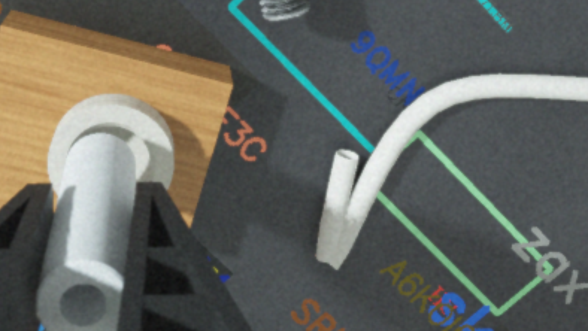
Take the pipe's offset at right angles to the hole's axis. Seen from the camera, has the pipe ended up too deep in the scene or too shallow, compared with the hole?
Too shallow
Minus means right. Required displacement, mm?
-2.2 mm
